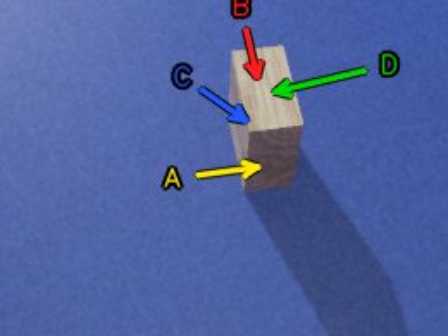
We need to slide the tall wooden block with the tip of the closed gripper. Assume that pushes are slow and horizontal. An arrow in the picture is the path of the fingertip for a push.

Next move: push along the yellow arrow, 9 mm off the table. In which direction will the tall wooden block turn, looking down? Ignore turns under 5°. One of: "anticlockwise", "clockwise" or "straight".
anticlockwise
